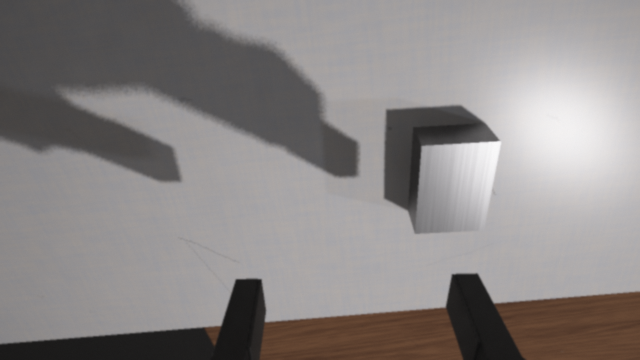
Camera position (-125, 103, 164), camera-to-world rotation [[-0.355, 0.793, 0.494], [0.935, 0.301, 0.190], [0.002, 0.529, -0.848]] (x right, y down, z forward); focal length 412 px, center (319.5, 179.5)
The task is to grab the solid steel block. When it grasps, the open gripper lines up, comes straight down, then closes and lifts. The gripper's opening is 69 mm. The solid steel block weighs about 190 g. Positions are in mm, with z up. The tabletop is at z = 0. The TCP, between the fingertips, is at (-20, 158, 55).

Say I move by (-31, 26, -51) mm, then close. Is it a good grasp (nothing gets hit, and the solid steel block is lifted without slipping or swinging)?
Yes.

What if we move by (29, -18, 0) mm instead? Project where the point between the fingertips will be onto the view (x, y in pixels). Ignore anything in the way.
(287, 329)

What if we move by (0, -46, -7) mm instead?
(239, 246)

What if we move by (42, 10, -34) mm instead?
(334, 301)

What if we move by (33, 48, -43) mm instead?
(407, 294)

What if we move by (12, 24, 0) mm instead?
(398, 326)

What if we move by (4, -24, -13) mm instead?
(293, 258)

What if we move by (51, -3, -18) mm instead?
(304, 334)
